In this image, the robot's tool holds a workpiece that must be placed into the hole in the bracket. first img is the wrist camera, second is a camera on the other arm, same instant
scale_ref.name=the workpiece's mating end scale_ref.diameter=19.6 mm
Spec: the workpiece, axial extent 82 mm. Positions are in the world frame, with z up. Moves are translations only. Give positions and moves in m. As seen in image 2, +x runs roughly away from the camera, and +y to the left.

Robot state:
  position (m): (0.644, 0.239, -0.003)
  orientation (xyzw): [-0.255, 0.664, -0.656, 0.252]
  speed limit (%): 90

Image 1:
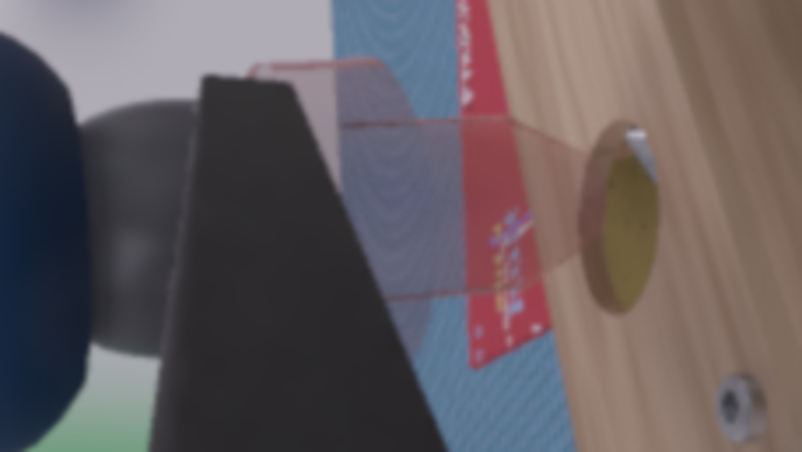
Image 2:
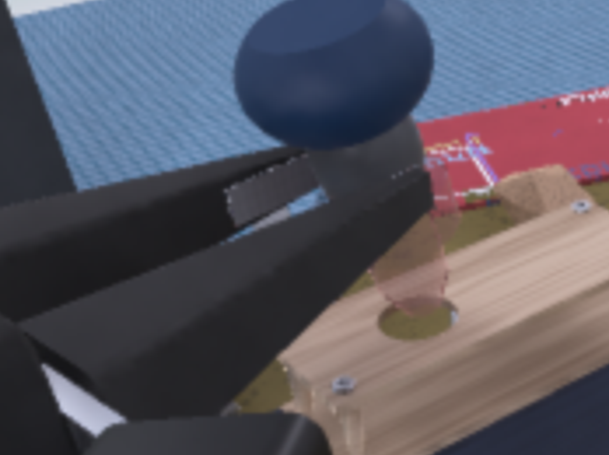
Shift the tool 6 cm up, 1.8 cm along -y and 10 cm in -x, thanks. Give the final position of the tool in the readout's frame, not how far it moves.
(0.544, 0.221, 0.057)
